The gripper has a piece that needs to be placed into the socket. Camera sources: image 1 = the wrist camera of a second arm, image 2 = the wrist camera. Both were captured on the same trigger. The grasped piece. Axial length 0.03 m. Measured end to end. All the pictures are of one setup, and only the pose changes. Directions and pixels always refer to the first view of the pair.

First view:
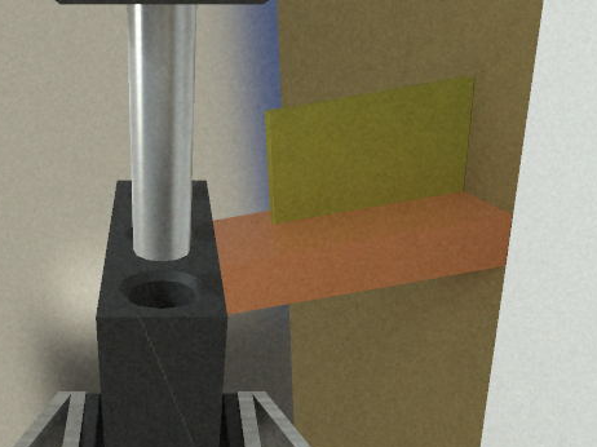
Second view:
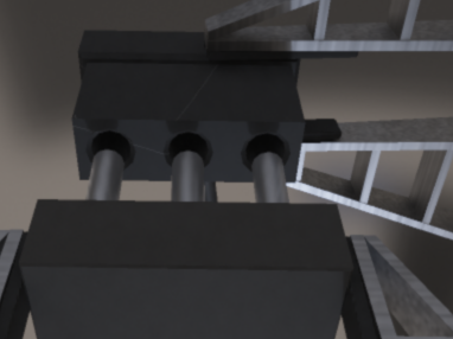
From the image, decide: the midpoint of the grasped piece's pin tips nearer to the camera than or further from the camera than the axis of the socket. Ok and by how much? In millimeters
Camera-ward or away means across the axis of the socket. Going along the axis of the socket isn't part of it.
0.0 mm
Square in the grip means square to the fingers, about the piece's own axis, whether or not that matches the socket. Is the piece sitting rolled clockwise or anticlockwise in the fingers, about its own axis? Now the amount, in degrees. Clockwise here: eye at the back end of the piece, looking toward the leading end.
0.0 degrees
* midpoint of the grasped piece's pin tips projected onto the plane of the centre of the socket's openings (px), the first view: (161, 235)

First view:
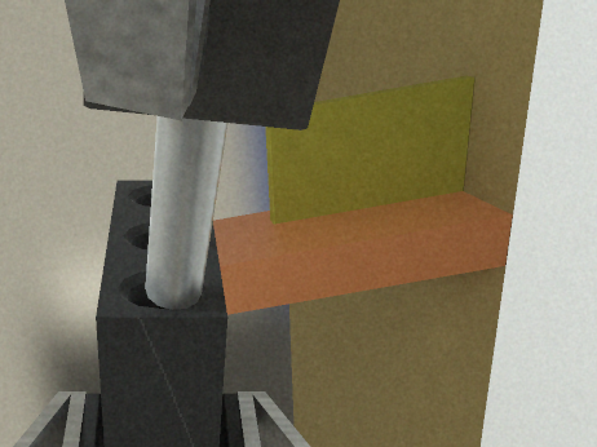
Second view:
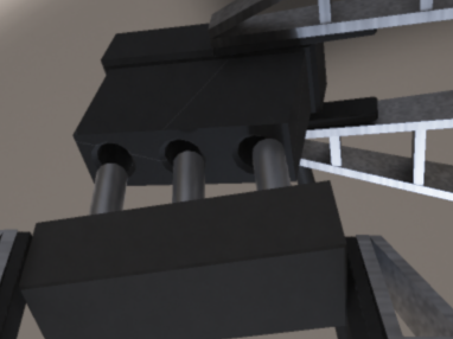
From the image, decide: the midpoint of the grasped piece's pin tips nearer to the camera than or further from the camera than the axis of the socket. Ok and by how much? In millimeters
2.5 mm nearer
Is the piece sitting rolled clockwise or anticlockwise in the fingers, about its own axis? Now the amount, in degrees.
11.1 degrees anticlockwise
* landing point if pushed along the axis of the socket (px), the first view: (178, 245)

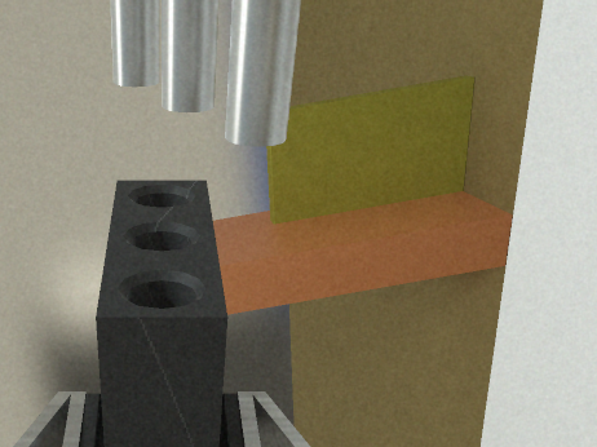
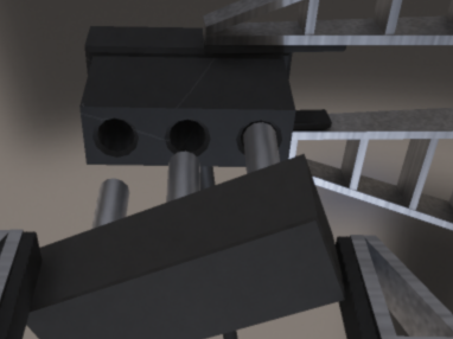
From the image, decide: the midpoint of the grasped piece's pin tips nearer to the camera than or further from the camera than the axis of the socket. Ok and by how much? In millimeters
0.4 mm further
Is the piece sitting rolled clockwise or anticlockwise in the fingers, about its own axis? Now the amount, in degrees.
24.5 degrees anticlockwise
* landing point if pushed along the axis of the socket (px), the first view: (185, 234)
